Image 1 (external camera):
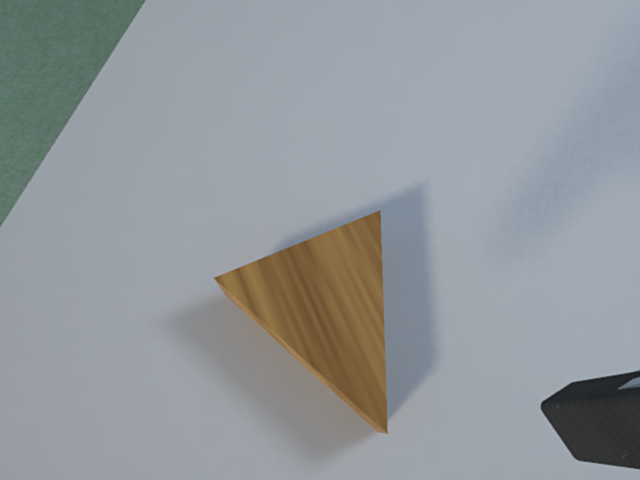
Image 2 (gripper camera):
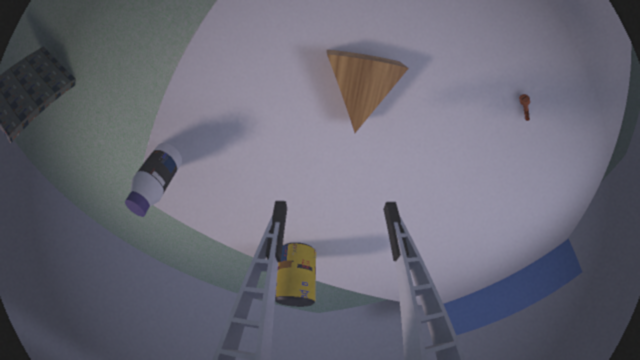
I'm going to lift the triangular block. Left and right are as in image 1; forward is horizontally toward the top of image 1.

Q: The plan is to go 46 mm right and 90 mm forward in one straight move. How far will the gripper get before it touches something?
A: All the way
